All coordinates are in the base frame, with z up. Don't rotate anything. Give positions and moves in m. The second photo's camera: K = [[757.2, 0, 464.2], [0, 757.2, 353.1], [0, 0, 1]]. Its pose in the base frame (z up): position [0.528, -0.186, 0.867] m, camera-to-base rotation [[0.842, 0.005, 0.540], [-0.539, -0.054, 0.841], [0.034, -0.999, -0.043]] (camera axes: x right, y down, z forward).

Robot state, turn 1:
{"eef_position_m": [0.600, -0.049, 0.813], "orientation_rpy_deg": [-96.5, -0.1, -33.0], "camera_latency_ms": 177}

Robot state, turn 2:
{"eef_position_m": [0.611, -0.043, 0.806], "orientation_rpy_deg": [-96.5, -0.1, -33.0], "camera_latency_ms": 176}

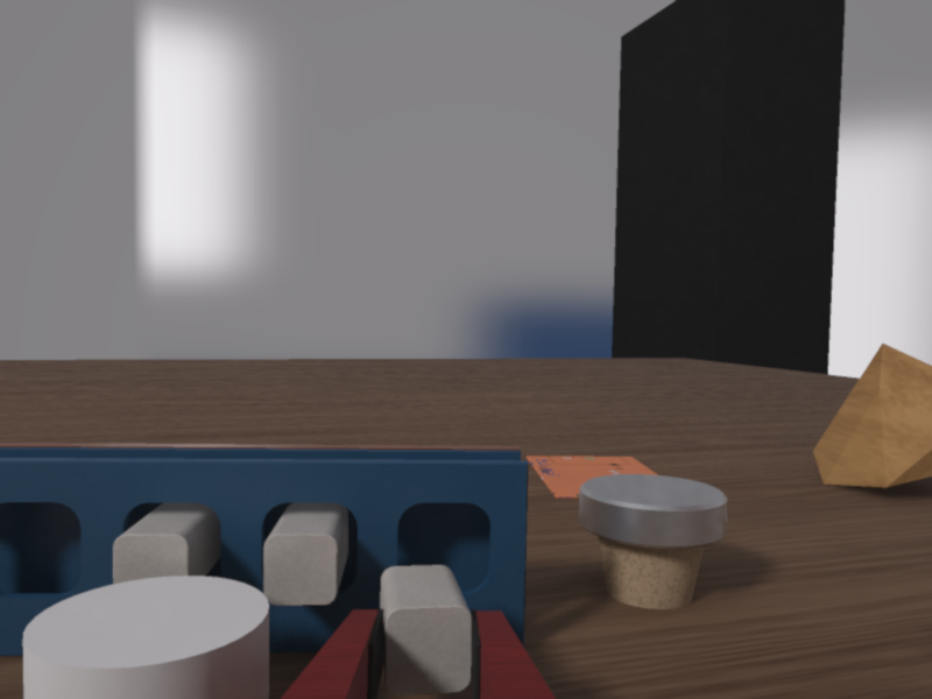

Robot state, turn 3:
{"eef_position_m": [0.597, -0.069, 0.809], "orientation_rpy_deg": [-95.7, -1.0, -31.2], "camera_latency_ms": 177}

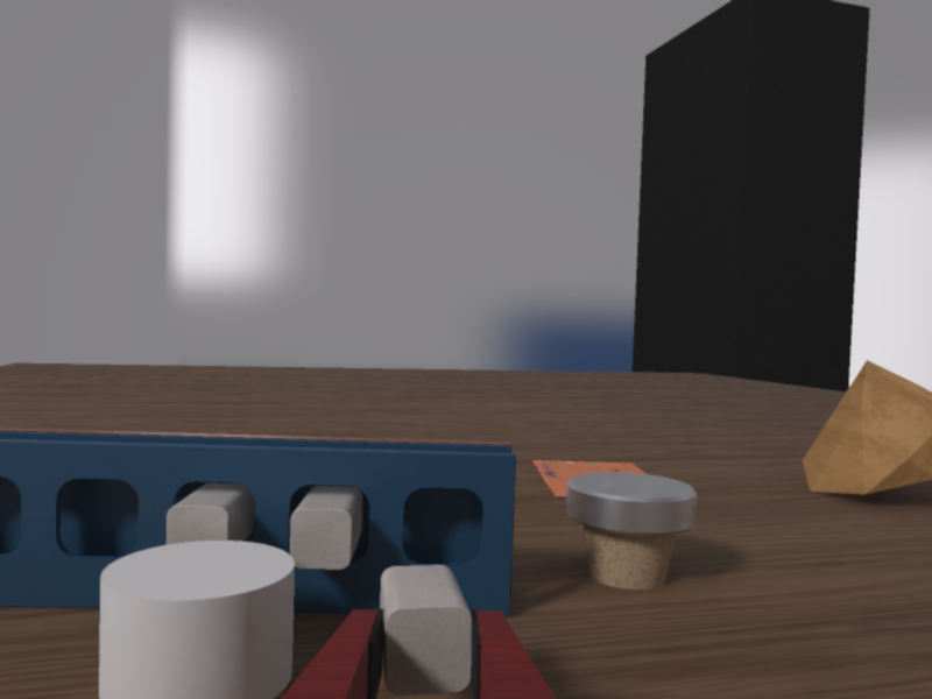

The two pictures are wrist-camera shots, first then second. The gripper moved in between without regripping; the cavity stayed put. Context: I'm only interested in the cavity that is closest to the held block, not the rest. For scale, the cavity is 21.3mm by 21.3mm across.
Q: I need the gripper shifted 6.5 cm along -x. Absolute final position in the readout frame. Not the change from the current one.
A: [0.532, -0.069, 0.809]
